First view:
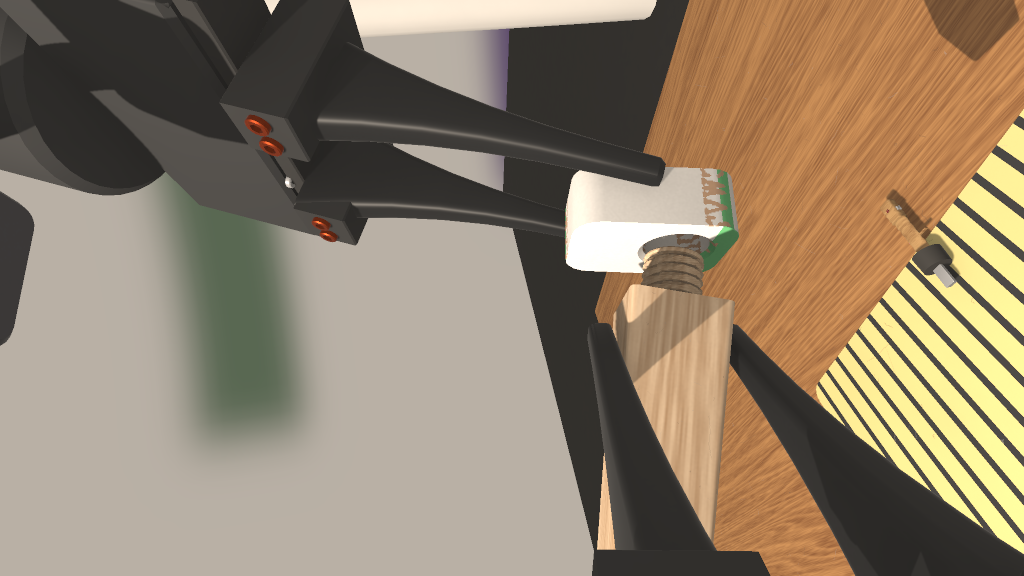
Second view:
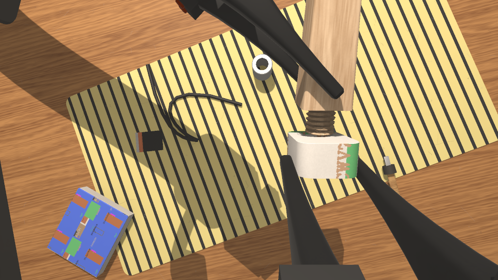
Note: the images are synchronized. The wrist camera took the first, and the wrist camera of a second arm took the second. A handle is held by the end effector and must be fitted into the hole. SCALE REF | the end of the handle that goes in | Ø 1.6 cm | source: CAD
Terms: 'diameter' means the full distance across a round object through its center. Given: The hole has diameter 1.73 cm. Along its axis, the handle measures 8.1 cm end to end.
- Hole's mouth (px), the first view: (675, 251)
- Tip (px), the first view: (673, 258)
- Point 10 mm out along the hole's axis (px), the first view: (678, 285)
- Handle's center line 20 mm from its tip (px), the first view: (668, 328)
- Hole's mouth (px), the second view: (314, 134)
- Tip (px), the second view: (319, 132)
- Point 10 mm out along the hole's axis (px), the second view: (315, 116)
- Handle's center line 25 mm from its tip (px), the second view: (323, 87)
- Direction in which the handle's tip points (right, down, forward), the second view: [-0.01, 0.95, 0.31]
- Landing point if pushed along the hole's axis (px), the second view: (318, 134)
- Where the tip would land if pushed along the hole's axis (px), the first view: (673, 254)

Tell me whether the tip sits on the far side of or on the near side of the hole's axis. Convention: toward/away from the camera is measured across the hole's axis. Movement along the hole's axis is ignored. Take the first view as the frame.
Far side

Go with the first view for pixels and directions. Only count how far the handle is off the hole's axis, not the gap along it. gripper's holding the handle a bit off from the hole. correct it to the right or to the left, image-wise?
to the right

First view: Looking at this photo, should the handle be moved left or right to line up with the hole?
It should be moved right.

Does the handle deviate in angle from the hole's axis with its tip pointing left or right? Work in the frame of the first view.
Right

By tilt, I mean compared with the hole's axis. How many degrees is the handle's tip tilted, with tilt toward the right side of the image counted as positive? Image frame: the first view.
7.8°
